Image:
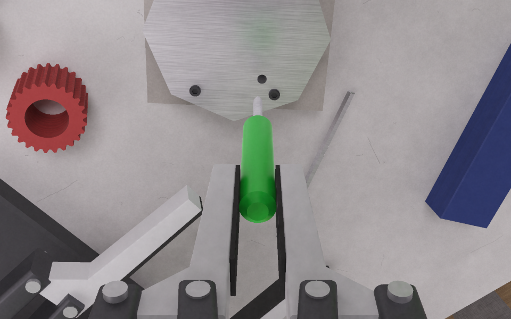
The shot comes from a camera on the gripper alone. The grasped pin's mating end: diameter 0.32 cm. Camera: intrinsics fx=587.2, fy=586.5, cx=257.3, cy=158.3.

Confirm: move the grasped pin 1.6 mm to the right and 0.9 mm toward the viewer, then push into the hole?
Yes. It's already straight, so go ahead.
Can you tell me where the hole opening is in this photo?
[261, 79]
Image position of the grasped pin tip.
[257, 96]
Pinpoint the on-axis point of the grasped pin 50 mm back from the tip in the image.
[257, 161]
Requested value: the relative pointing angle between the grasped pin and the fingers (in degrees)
0°
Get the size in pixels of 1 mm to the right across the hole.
2.6
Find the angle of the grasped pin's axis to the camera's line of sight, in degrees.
22°
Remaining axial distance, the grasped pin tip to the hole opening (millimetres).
15.8 mm
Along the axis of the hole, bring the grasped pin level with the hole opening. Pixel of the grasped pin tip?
[257, 81]
